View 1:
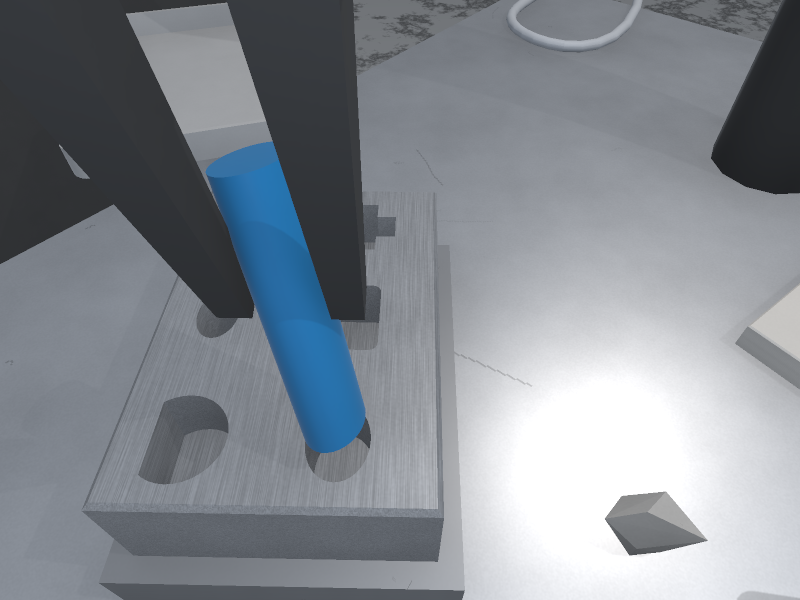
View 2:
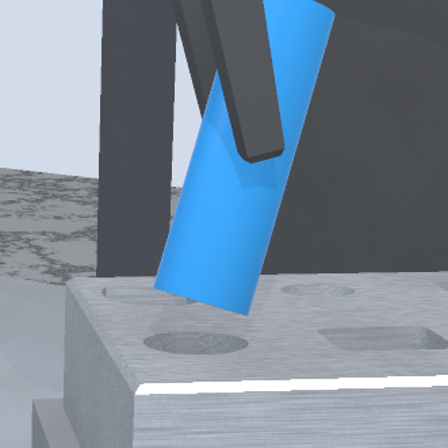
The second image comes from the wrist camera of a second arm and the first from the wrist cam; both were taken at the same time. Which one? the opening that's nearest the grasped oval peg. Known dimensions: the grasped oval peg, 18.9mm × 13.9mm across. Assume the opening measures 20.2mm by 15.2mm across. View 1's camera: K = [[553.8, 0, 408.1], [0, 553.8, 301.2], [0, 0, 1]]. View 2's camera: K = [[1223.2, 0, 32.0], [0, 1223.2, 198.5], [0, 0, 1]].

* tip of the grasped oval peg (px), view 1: (334, 420)
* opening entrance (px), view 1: (338, 440)
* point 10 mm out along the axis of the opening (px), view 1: (333, 418)
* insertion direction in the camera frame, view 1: [0.00, 0.66, 0.75]
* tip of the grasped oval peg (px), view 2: (200, 302)
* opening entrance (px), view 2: (195, 342)
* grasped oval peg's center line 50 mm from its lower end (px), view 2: (273, 50)
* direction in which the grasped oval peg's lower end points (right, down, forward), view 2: [-0.29, 0.96, -0.05]
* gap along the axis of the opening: 7.9 mm
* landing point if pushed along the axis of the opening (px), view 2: (198, 342)
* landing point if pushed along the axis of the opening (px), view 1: (338, 437)
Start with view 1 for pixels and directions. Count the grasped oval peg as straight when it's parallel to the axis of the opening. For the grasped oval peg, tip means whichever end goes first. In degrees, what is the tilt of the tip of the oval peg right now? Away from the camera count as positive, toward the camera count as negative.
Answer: -20°
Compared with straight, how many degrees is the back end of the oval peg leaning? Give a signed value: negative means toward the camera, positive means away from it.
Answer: +20°
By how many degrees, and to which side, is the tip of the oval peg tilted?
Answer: 5° to the right
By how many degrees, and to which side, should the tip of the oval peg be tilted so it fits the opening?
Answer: 5° to the left
